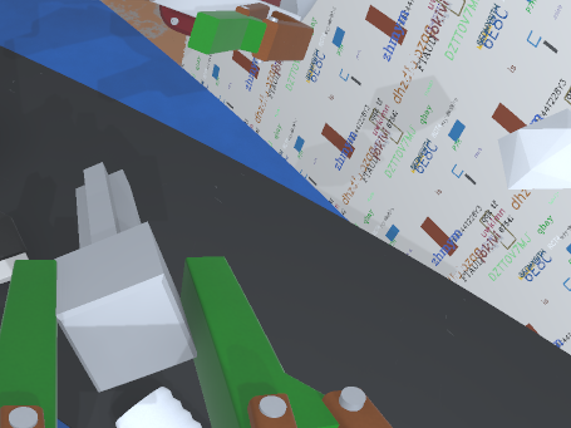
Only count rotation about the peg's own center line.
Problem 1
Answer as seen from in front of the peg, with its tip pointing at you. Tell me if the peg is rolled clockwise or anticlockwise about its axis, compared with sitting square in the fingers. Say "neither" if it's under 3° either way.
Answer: clockwise
